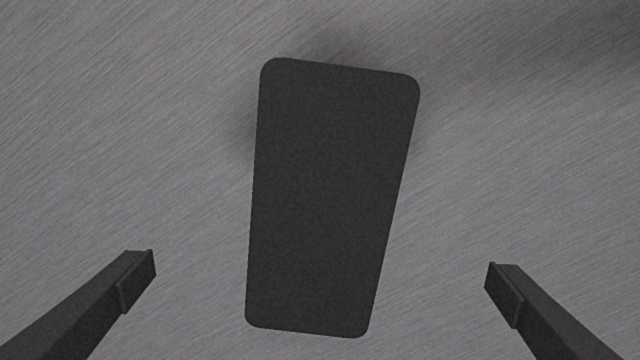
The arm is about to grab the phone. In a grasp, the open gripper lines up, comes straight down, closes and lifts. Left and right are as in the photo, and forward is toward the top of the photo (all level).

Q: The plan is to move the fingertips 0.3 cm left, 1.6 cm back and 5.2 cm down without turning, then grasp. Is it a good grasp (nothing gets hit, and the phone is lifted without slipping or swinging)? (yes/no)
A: no

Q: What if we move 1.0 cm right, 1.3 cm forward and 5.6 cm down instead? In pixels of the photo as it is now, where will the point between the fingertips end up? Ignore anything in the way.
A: (342, 173)

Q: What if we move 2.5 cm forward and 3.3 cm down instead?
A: (321, 163)
